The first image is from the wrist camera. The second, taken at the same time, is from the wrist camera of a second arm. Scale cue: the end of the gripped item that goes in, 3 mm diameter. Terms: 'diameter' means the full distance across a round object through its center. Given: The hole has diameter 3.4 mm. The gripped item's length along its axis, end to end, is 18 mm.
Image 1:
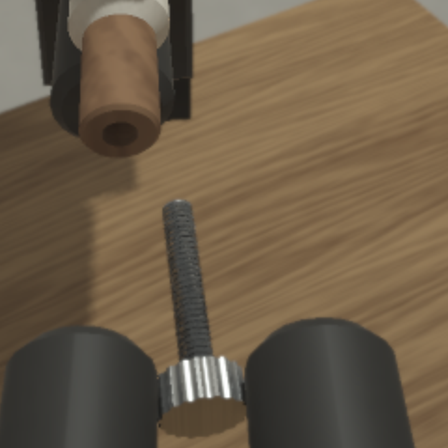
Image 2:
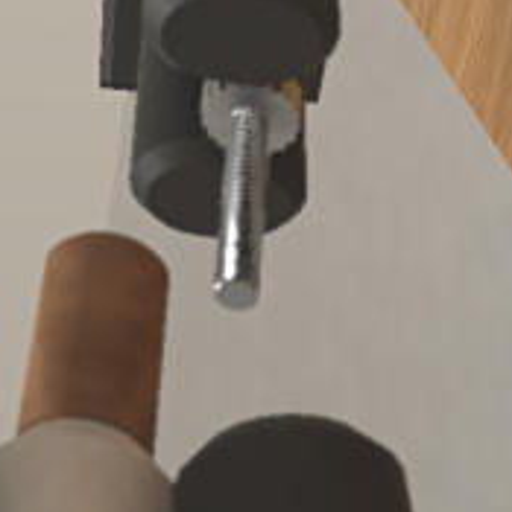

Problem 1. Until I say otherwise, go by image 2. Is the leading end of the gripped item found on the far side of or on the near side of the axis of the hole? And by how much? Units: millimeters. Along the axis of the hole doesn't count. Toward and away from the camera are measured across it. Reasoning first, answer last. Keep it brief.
Image 2: leading end at (235, 296), hole at (108, 266)
Image 1: leading end at (177, 207), hole at (120, 134)
Let g be the gap along the axis, d the offset away from image 2's camera, and s the offset to the right in image 2
s ≈ 8.0 mm
In image 2 it looks -0.5 mm out along the axis: 0.82 g - 0.57 d + 0.03 s = -0.5
In image 1 it looks 5.3 mm across the axis (right is positive): 1.0 d + 0.04 s = 5.3
Solving: g = 2.6 mm, d = 5.0 mm
=> Far side, 5.0 mm
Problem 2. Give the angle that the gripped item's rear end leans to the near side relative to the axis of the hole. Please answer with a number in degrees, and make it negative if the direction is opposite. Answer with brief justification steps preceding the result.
Leading end at (235, 296)
10 mm back along its center line: (245, 174)
If it were straight, that would be at (241, 168)
The difference has a component of 5.3 px to the far side
At about 9.38 px/mm, that's 5.3 / 9.38 = 0.6 mm
Its rear end leans asin(0.6 / 10) = 3° that way, so its leading end points to the near side
=> -3
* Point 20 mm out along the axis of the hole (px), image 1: (121, 361)
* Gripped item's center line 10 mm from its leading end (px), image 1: (190, 314)
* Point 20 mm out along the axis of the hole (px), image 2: (139, 26)
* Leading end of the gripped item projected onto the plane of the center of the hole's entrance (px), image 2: (234, 331)
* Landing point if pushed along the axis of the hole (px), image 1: (175, 184)
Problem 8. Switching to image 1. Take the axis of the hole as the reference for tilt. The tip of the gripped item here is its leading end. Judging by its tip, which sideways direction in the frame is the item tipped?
Left
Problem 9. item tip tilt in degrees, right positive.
-3
